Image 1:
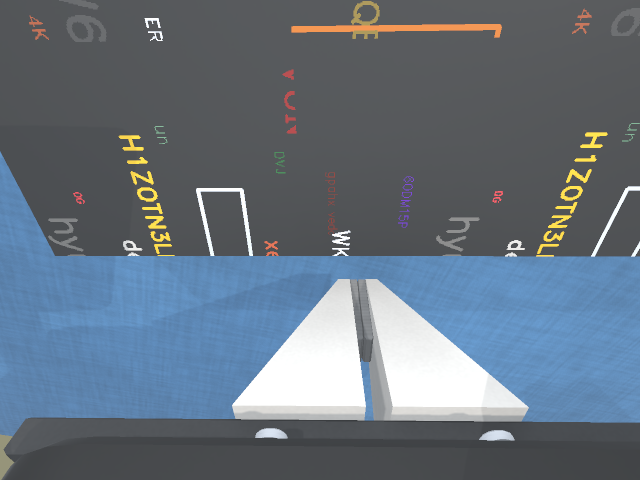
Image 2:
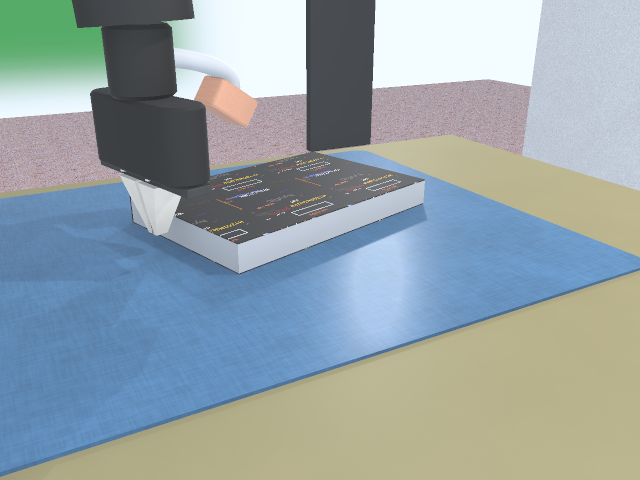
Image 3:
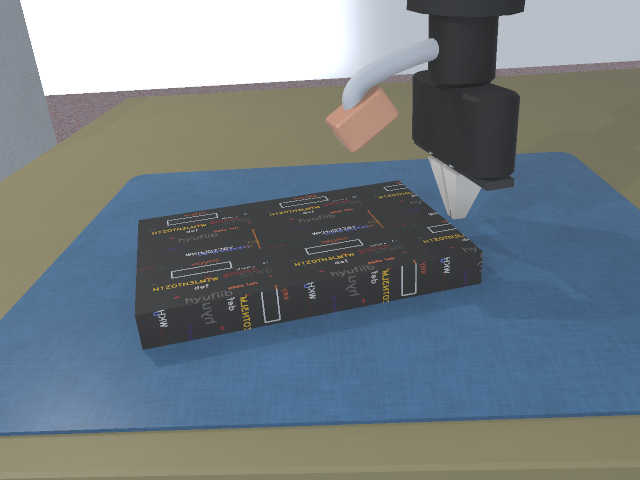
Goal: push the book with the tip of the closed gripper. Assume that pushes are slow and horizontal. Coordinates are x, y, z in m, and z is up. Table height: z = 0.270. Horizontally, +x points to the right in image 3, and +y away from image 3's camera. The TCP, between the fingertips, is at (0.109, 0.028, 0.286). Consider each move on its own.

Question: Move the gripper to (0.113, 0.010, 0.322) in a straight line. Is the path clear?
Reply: Yes.

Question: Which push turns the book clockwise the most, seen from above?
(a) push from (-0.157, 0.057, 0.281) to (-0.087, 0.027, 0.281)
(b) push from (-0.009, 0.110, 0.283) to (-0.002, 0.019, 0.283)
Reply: (b)

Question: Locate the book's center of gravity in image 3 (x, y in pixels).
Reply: (294, 249)

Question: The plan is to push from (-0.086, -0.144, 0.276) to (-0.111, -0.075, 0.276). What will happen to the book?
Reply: It slides, and turns clockwise by about 15° (seen from above).

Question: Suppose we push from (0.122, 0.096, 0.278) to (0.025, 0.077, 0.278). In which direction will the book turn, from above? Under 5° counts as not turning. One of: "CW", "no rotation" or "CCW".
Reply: CCW

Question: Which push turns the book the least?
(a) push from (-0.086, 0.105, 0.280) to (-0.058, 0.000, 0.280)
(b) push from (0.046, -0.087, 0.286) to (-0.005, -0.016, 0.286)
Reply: (b)
